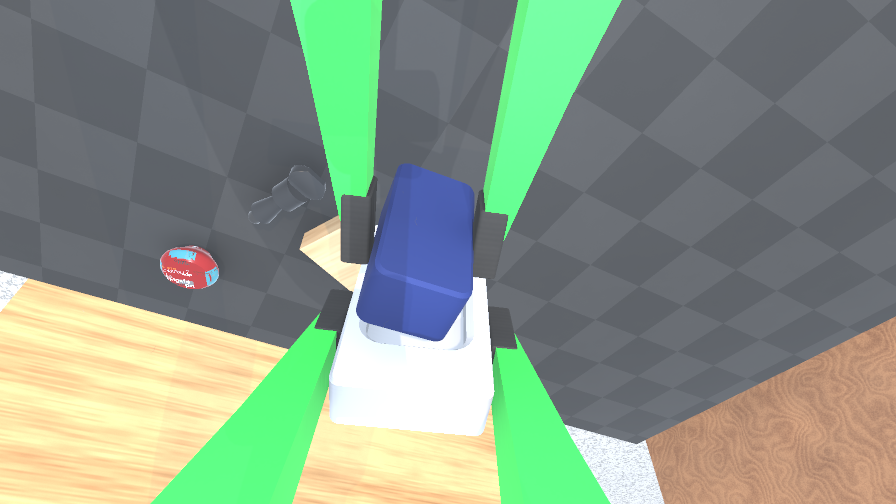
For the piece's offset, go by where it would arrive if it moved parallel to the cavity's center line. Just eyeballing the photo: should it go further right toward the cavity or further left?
It should go further right.

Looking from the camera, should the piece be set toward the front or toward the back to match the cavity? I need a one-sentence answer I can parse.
It should be set toward the back.

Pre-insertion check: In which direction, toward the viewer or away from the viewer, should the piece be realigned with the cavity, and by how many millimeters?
Away from the viewer, 5.5 mm

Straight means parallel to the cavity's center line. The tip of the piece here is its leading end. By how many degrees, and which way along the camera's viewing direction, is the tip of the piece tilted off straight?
8.0° away from the camera

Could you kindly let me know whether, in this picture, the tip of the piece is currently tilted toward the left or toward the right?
The tip is tilted toward the left.
